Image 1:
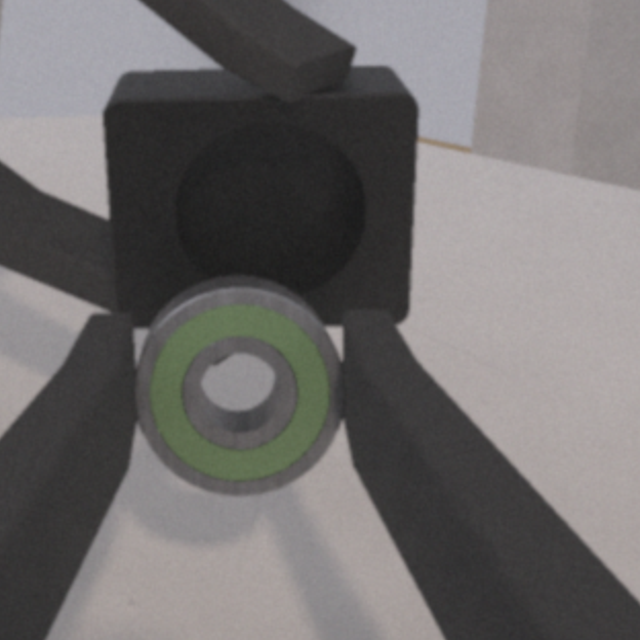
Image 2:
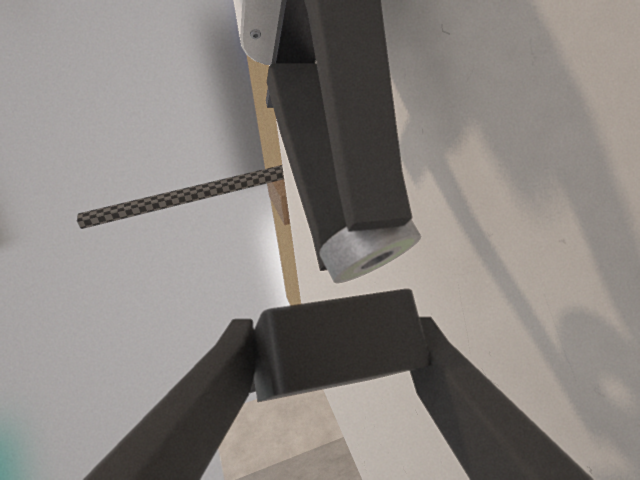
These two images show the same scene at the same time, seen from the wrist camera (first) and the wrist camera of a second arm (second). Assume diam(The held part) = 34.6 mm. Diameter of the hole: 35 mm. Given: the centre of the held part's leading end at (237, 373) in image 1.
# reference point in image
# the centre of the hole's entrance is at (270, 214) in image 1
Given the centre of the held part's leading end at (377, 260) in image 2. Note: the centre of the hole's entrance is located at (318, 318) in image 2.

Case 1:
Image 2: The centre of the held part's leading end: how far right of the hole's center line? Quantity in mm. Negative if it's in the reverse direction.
24.4
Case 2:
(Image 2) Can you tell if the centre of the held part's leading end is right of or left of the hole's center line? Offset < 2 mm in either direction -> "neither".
right
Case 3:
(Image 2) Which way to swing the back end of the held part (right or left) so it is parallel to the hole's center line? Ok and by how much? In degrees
15° right
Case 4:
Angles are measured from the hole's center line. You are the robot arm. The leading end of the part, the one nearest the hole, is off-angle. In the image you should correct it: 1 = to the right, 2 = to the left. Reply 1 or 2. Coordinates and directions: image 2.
2
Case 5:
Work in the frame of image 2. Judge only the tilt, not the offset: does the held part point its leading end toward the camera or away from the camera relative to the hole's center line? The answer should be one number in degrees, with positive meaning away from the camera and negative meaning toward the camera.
3
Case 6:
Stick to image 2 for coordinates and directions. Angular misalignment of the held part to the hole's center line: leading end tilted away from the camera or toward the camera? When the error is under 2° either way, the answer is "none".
away
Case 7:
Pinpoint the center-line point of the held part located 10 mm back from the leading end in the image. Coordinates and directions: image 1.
(239, 390)
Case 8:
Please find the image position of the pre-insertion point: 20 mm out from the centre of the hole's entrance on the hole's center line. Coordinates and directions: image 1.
(275, 259)
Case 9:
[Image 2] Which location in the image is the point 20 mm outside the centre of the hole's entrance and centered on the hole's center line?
(307, 263)
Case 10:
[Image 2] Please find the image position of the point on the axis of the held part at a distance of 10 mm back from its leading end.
(364, 235)
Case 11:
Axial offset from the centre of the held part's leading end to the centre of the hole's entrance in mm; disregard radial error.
16.1 mm
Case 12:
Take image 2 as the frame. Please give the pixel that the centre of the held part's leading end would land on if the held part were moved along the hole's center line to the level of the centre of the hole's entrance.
(388, 304)
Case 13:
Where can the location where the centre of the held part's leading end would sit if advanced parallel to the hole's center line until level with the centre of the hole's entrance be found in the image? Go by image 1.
(236, 329)
